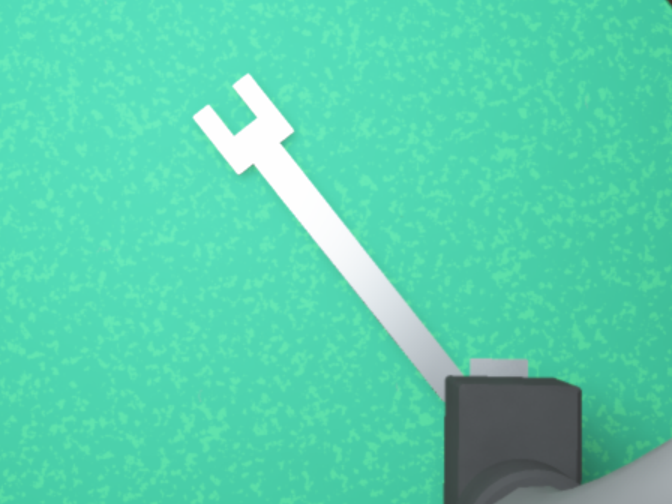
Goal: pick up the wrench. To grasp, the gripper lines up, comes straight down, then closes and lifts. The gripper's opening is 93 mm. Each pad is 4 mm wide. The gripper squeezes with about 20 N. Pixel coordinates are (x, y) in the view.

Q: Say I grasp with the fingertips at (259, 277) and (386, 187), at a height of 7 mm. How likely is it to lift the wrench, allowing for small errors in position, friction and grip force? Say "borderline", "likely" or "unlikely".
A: likely
